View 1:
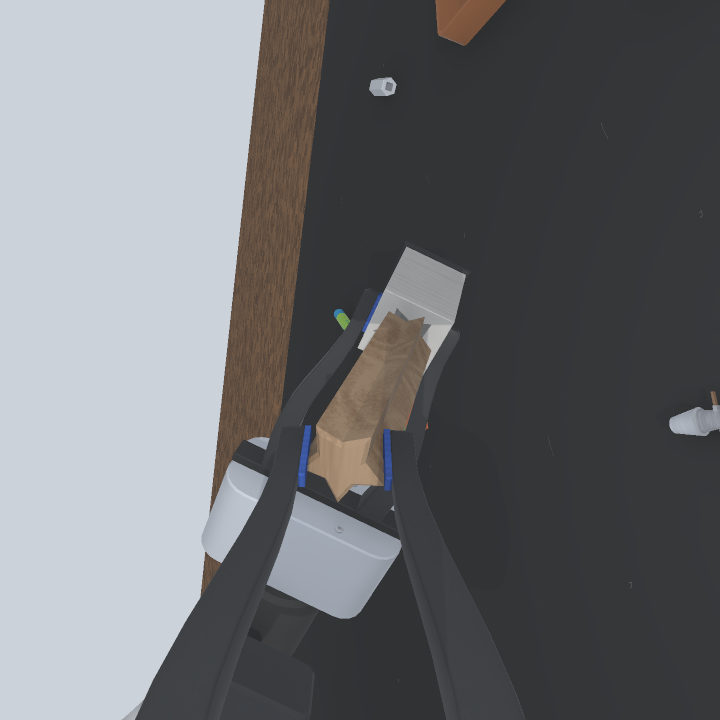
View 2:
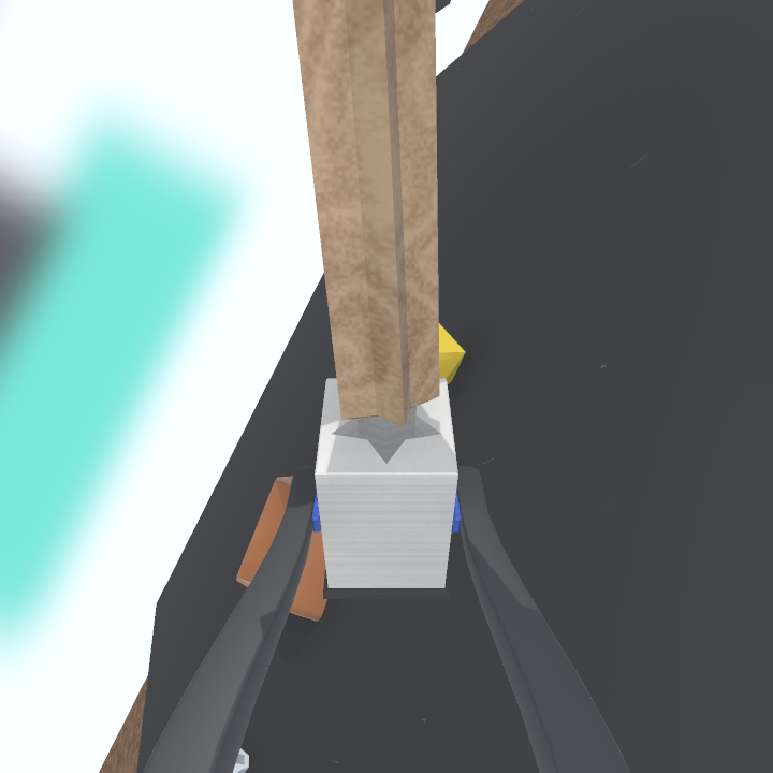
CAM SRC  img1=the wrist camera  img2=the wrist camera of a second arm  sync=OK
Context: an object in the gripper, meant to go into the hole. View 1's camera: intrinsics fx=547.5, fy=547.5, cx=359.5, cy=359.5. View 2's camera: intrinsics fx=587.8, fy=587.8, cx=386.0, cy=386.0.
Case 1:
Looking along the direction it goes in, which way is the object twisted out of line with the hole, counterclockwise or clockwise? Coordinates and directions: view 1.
It's twisted 18.9° counterclockwise out of line.

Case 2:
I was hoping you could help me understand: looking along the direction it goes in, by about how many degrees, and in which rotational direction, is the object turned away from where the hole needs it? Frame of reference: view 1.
18.9° counterclockwise

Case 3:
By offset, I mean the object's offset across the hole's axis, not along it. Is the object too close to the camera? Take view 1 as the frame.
Yes.

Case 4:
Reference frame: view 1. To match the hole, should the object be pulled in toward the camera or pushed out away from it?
Pushed out

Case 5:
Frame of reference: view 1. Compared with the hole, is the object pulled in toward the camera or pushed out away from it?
Pulled in

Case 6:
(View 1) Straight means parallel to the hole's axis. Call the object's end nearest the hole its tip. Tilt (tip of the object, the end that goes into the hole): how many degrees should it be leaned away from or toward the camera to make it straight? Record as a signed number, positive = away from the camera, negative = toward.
-9.4°

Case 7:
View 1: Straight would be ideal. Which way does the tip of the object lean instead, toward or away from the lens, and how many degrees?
Away from the lens, 9.4°
